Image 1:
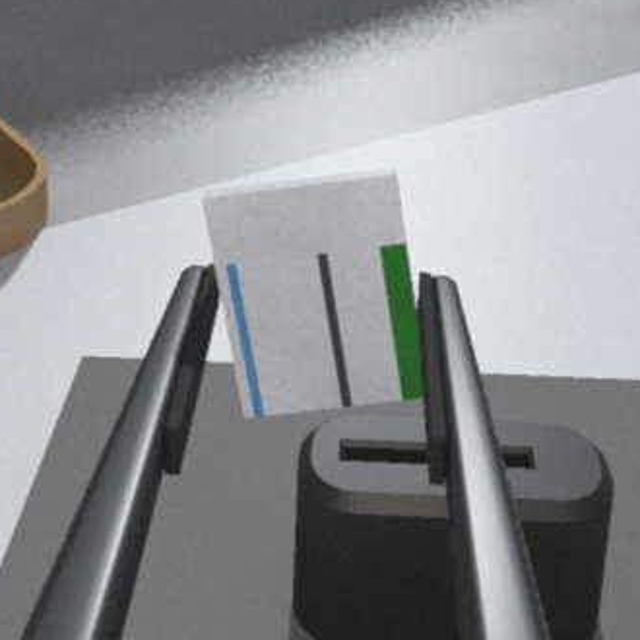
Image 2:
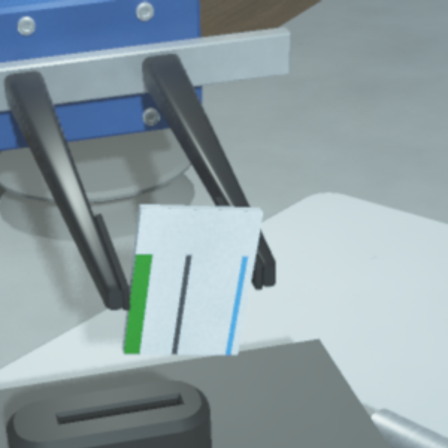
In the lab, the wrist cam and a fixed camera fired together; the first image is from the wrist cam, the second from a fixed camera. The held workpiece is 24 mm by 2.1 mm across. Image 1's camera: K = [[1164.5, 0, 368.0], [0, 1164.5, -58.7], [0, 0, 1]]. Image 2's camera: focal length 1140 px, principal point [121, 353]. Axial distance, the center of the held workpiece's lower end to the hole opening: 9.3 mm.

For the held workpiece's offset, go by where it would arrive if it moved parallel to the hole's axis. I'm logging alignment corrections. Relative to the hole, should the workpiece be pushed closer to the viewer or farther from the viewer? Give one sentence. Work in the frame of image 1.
It should be pushed farther from the viewer.

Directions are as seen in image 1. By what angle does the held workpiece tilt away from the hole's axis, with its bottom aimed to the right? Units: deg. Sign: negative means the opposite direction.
10

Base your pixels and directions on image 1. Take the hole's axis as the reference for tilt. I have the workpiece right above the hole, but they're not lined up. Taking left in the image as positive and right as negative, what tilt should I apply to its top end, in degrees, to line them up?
-10°
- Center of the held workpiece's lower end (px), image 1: [336, 403]
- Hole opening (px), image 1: [436, 453]
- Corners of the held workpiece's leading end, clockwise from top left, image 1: [246, 409], [427, 388], [428, 398], [244, 419]
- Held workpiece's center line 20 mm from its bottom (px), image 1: [313, 268]
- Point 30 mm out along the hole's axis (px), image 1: [451, 255]
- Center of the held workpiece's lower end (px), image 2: [179, 352]
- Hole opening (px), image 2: [119, 408]
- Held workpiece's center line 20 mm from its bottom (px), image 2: [193, 264]
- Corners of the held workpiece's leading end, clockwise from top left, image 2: [121, 349], [234, 350], [237, 355], [123, 355]
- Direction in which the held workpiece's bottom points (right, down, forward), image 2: [-0.11, 0.86, 0.49]
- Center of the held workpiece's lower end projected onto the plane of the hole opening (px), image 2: [182, 390]
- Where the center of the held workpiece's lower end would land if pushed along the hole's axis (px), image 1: [333, 464]

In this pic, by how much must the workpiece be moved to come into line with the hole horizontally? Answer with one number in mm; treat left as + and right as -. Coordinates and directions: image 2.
+13.1 mm

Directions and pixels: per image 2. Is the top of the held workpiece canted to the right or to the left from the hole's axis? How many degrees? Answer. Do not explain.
10° right

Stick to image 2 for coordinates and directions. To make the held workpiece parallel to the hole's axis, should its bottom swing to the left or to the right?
Right
